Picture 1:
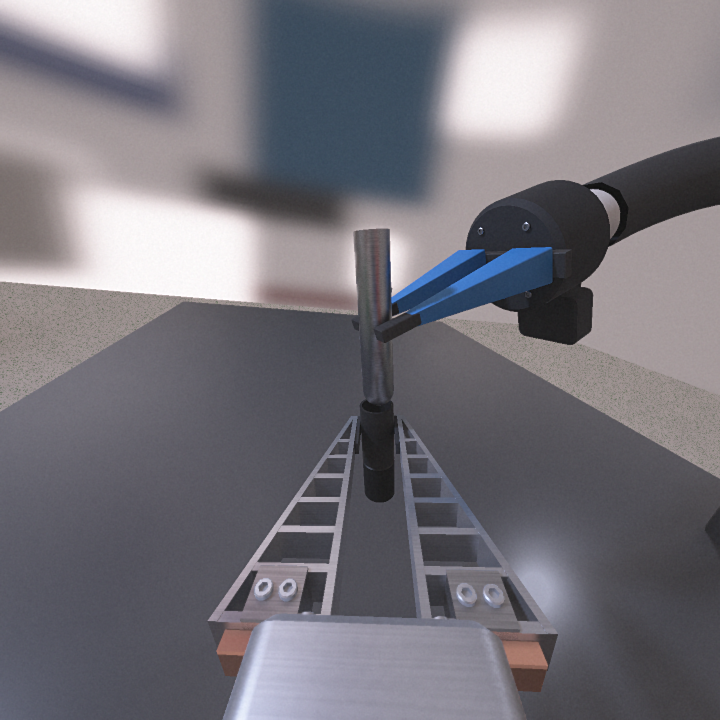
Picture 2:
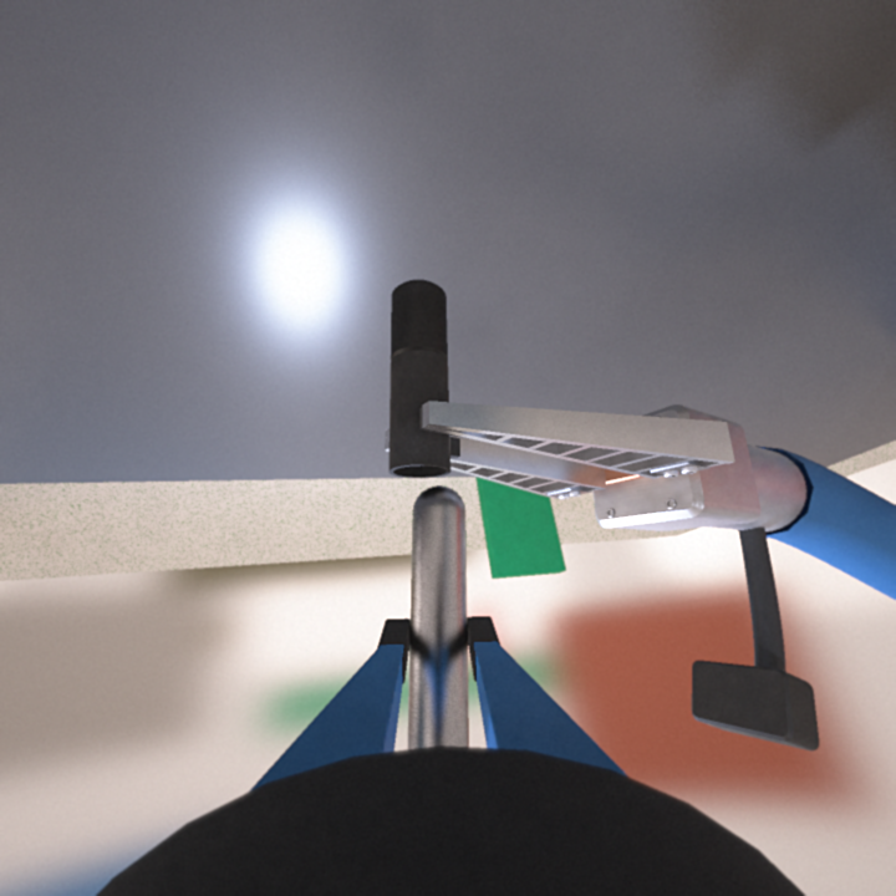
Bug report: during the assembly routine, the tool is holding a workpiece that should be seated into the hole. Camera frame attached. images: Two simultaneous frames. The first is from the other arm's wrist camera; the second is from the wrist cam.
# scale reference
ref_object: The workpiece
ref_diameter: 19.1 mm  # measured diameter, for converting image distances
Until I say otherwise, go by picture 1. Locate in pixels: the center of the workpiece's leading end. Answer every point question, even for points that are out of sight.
(378, 403)
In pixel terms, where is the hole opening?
(376, 404)
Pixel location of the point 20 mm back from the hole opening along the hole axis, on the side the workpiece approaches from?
(375, 377)
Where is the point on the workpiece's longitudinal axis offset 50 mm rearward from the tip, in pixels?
(375, 325)
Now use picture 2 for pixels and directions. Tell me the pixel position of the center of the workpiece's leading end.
(439, 486)
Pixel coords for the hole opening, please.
(420, 472)
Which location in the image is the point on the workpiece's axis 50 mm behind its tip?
(438, 635)
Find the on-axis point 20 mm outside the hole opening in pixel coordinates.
(420, 528)
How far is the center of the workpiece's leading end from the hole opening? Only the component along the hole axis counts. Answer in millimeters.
5.0 mm
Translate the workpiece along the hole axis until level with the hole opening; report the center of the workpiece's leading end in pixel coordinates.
(439, 473)
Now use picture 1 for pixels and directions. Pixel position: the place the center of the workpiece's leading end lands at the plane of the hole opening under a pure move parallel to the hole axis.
(379, 410)
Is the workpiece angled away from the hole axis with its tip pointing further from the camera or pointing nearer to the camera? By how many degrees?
Nearer, 1°
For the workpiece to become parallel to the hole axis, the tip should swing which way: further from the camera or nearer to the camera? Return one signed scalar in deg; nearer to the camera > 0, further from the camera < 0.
-1
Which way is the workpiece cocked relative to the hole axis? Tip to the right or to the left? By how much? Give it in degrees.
Right, 1°
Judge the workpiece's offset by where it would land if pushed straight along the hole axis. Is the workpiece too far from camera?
No
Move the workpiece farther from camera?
Yes
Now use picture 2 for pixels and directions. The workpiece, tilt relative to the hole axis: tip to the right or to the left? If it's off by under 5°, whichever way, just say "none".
none
